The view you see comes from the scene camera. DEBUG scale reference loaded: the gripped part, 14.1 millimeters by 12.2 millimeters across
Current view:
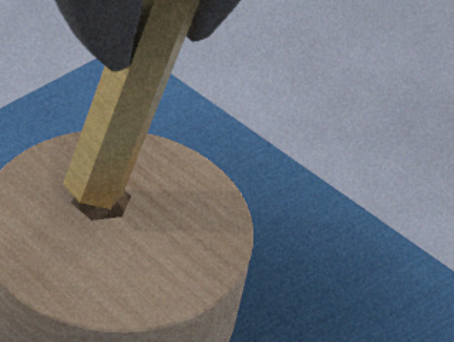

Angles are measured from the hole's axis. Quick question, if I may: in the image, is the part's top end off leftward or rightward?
It is off 15.0° rightward.
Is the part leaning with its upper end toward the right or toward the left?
Its upper end is leaning toward the right.
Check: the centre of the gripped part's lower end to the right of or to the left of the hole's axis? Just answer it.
Left
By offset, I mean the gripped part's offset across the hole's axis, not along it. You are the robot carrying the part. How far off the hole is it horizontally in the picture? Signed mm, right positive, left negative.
-2.1 mm
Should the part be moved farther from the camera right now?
Yes
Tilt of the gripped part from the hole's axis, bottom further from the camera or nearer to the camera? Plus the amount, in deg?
13.5 deg nearer
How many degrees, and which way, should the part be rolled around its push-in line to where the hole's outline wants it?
8.2° counterclockwise.
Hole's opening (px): [101, 199]
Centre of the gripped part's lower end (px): [92, 190]
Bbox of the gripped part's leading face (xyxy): [64, 173, 120, 208]
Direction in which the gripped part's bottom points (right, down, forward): [-0.28, 0.79, 0.55]
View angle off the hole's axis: 44.5 deg
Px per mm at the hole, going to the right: 4.3
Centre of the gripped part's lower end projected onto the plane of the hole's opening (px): [91, 206]
